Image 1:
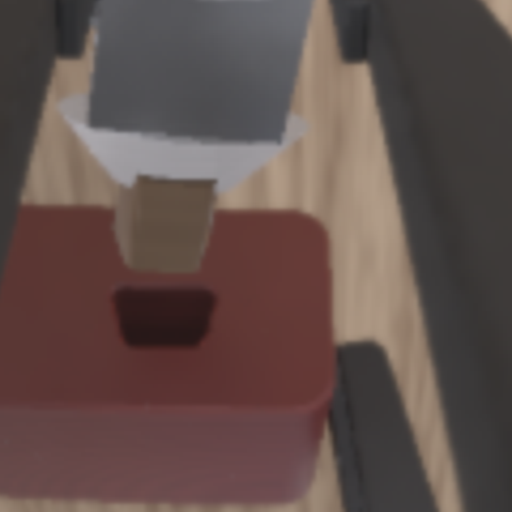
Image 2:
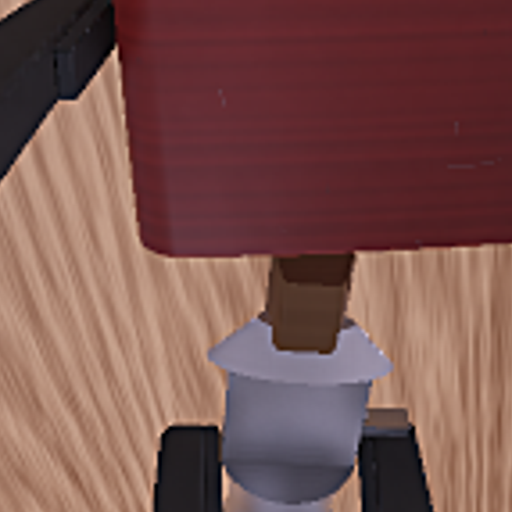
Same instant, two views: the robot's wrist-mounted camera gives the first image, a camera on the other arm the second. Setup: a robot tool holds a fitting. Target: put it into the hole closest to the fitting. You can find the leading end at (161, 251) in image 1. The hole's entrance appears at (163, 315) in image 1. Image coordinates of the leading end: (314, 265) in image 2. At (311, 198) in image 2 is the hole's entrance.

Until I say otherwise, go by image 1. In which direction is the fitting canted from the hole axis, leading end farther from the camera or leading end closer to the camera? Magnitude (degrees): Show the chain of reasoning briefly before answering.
If it were straight, the fitting would be seen about 30° from end-on
It's seen about 43° from end-on
Its tail end leans 43 - 30 = 13° farther from the camera, so its leading end points closer to the camera
Answer: Closer, 13°

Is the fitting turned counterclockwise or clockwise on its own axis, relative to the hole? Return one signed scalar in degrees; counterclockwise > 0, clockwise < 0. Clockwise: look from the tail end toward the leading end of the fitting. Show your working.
Across its leading end, its midline runs from (116, 247) to (206, 254)
Matched to the hole, that would run from (116, 246) to (206, 255)
So it's rolled about 2° counterclockwise
Answer: 2

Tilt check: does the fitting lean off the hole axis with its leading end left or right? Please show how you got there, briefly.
Leading end at (161, 251)
30 mm back along its center line: (194, 55)
If it were straight, that would be at (155, 103)
The difference has a component of 41.2 px right
At about 9.83 px/mm, that's 41.2 / 9.83 = 4.2 mm
Its tail end leans asin(4.2 / 30) = 8° that way, so its leading end points left
Answer: Left

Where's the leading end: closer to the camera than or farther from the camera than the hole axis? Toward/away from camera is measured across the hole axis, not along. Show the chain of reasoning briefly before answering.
Image 1: leading end at (161, 251), hole at (163, 315)
Image 2: leading end at (314, 265), hole at (311, 198)
Let g be the gap along the axis, d the offset away from image 1's camera, and s the offset to the right in image 1
s ≈ 0.1 mm
In image 1 it looks 7.6 mm out along the axis: 0.45 g + 0.89 d = 7.6
In image 2 it looks 9.0 mm out along the axis: 0.84 g - 0.54 d - 0.03 s = 9.0
Solving: g = 12.2 mm, d = 2.4 mm
Answer: Farther
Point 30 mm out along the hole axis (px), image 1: (158, 187)
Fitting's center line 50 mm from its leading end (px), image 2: (285, 462)
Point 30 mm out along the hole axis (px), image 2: (319, 378)
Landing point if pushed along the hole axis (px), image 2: (311, 188)
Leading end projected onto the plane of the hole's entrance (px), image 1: (163, 298)

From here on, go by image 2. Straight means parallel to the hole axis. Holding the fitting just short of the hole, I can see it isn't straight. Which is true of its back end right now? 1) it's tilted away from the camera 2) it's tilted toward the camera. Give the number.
1

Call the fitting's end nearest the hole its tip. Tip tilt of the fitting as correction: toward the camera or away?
As correction, the tip should be tilted 13° away from the camera.

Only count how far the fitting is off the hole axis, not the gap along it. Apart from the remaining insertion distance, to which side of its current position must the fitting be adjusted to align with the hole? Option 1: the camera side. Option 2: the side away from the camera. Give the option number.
1
